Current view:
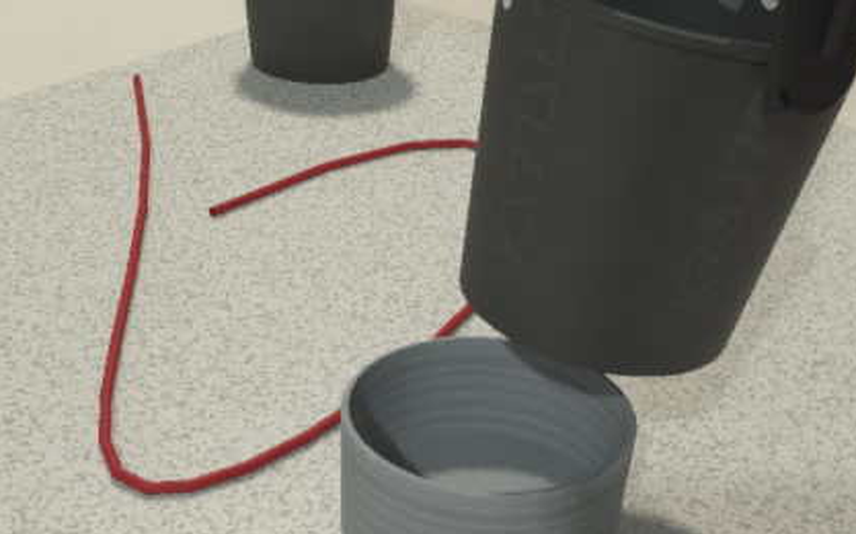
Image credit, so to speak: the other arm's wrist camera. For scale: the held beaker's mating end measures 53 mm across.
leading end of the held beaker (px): (594, 301)
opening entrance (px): (489, 408)
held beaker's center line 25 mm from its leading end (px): (631, 175)
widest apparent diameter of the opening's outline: 282 px
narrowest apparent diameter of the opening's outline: 152 px
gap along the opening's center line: 18.5 mm
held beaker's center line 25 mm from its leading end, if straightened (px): (614, 172)
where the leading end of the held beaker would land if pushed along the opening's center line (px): (580, 384)
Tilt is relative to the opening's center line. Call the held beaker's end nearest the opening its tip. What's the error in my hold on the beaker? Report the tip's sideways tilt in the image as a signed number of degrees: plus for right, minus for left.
-7.0°
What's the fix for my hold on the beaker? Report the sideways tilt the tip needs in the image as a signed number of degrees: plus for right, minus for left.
7.0°
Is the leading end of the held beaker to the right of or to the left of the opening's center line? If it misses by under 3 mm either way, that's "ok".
right
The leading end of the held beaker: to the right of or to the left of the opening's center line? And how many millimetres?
17.4 mm right
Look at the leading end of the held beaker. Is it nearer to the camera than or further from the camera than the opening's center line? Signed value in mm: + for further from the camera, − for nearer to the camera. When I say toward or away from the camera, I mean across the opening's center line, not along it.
+12.7
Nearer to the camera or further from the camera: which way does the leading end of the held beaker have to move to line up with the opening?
nearer
